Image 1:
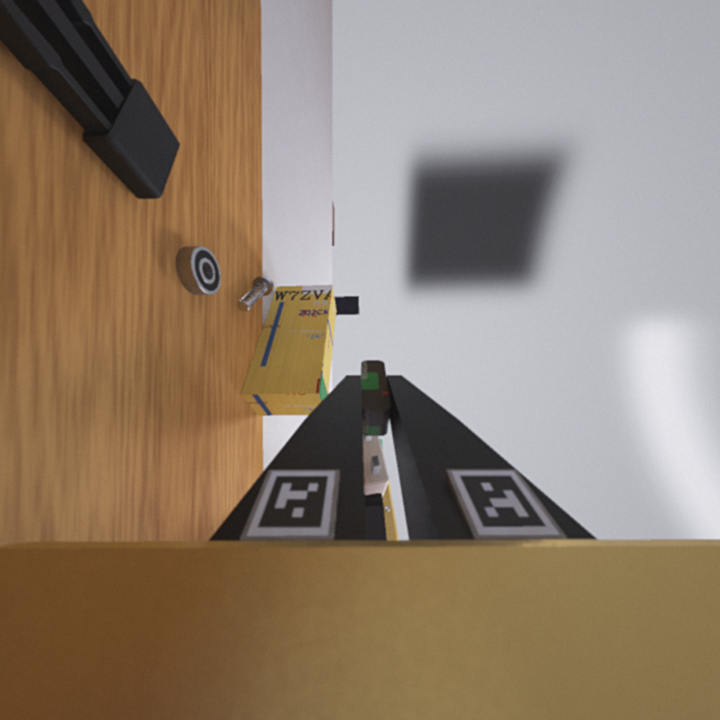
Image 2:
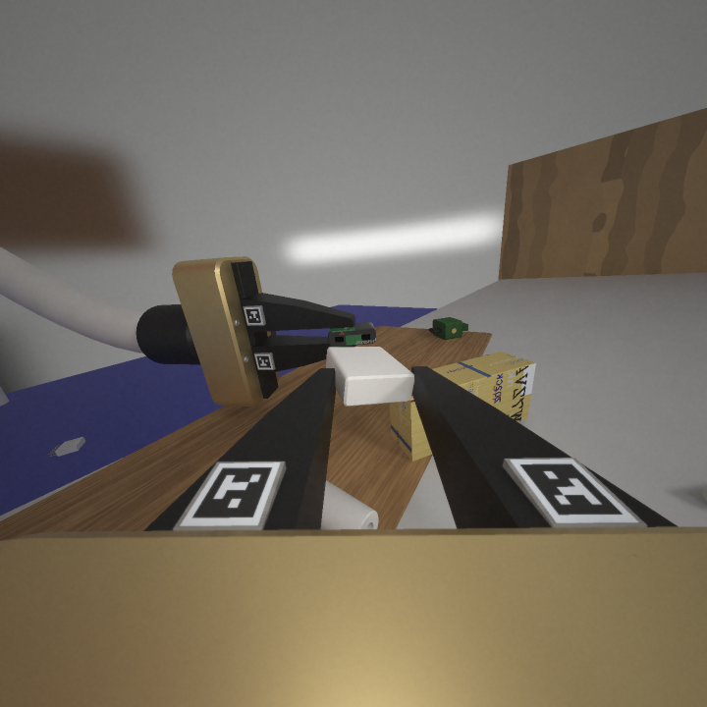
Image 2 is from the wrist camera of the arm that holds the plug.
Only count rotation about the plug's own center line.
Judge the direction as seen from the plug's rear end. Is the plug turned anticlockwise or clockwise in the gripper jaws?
clockwise
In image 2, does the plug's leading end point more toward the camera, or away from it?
away
